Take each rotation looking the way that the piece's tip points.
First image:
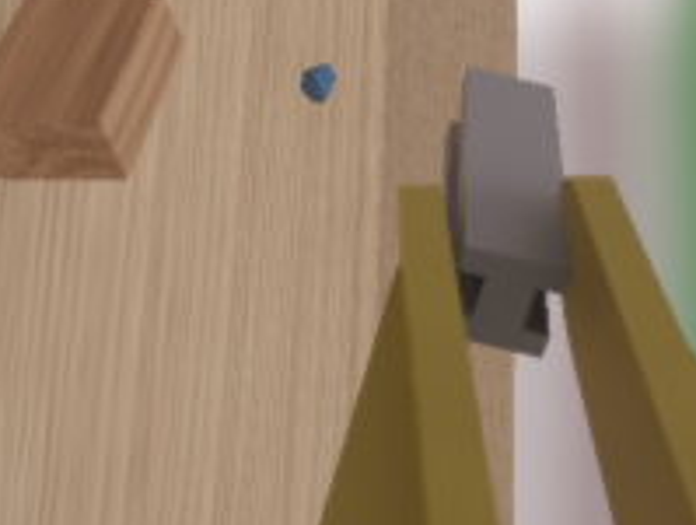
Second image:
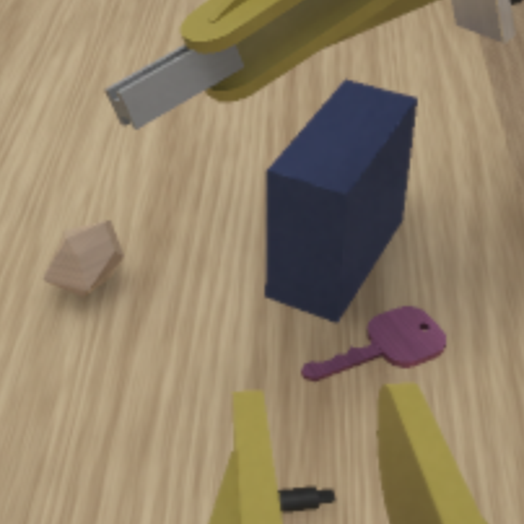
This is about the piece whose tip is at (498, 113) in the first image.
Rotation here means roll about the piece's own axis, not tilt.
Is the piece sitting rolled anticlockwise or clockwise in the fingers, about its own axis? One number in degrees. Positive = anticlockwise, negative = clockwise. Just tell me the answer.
-15
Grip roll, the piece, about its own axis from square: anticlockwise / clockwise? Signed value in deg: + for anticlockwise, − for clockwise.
-15
